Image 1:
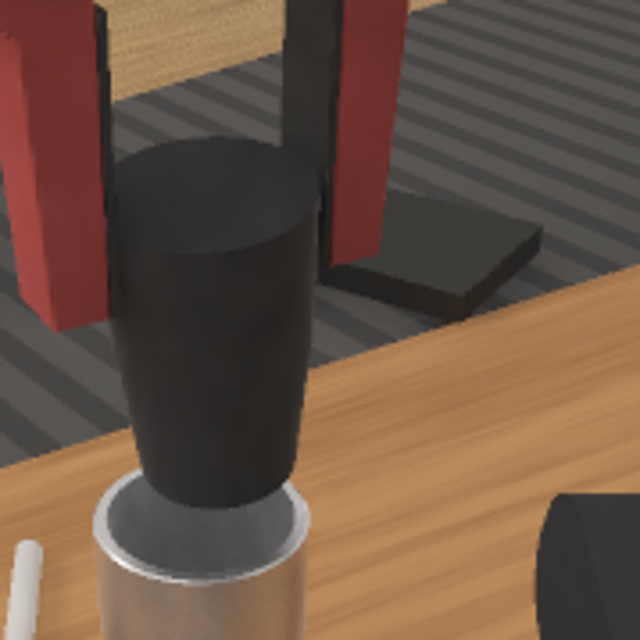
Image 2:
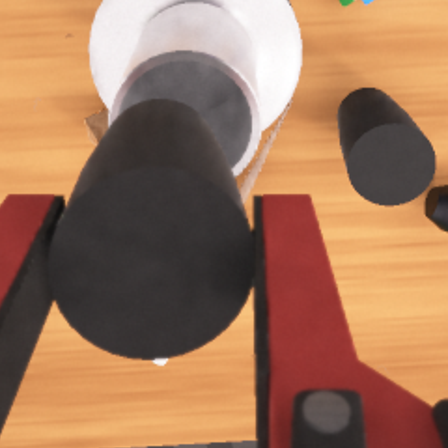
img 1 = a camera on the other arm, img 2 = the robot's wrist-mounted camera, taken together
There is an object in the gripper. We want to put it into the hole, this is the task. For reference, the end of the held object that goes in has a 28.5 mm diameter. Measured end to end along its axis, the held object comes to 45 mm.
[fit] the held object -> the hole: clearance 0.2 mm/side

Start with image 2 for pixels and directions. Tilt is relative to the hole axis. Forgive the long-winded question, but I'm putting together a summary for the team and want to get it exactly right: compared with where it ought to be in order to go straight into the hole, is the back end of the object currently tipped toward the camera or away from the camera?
Toward

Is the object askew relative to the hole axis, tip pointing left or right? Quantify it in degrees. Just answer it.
3° left

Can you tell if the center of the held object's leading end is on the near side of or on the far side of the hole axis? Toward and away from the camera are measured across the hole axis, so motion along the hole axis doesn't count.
Far side

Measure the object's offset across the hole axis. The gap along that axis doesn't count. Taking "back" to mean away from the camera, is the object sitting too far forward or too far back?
too far back
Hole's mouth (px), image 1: (200, 514)
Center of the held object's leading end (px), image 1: (218, 458)
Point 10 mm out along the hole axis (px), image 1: (199, 460)
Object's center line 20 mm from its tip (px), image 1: (212, 349)
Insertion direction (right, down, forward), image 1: [0.04, 0.77, 0.64]
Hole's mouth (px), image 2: (185, 124)
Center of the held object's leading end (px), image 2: (159, 153)
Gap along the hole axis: 6.6 mm
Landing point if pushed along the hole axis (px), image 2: (162, 140)
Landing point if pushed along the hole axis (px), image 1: (218, 493)

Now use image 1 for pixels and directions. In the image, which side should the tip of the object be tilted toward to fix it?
Left

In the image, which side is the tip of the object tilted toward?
Right
